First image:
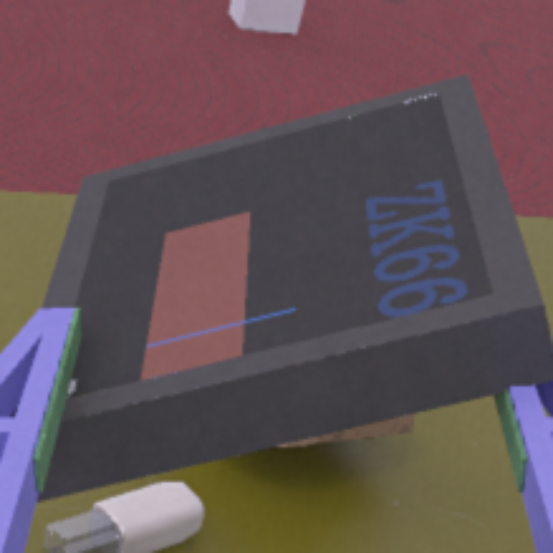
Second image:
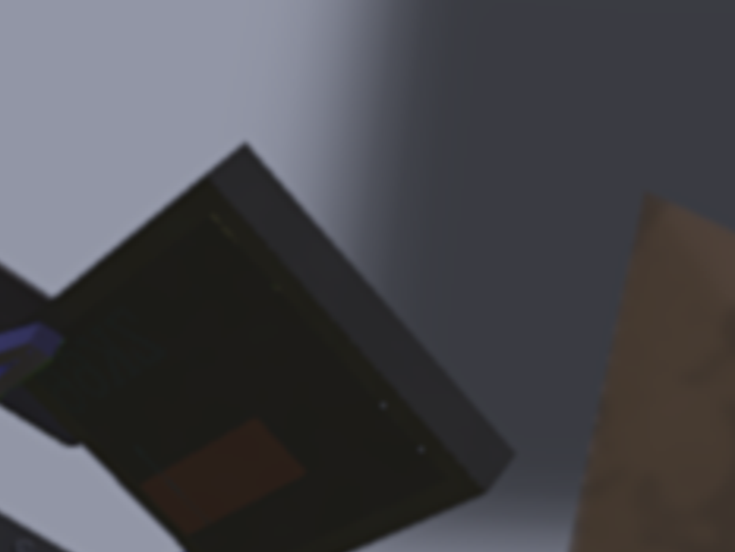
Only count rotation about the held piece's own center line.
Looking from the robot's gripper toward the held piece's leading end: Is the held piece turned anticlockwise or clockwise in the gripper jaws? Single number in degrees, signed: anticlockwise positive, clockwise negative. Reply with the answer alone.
16
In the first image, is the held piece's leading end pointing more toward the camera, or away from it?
Away
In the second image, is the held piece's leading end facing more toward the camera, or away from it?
Toward
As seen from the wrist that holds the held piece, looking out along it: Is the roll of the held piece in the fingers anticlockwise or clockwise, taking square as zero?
Anticlockwise
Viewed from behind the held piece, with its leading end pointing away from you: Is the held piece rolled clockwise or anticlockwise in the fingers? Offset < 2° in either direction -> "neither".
Anticlockwise
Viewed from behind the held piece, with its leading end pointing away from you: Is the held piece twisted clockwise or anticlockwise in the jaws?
Anticlockwise
